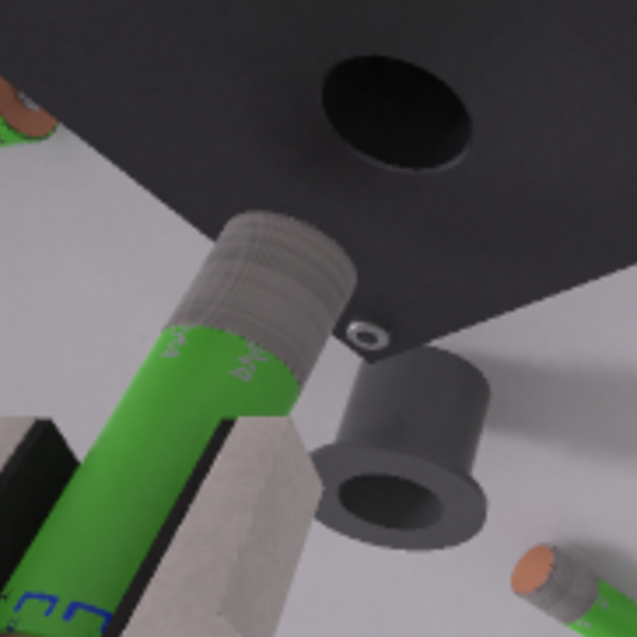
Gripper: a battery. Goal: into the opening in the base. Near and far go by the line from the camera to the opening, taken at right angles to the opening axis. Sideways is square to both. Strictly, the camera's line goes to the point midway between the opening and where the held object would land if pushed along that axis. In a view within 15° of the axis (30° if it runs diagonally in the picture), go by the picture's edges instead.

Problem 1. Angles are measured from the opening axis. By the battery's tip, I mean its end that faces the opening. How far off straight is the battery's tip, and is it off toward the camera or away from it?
6°, toward the camera
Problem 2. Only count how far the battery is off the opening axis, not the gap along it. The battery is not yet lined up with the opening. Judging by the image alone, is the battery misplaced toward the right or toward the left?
Toward the left
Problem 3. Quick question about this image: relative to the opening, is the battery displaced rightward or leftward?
It's displaced leftward.
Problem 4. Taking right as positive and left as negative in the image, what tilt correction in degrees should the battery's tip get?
-6°
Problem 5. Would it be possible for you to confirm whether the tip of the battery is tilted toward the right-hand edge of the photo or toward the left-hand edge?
It is tilted toward the right-hand edge.
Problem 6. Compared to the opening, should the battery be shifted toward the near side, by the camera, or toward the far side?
Toward the near side, 15.9 mm.
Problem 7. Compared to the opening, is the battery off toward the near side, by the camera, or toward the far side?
Toward the far side, 15.9 mm.
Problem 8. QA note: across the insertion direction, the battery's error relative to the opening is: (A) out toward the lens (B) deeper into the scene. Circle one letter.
B
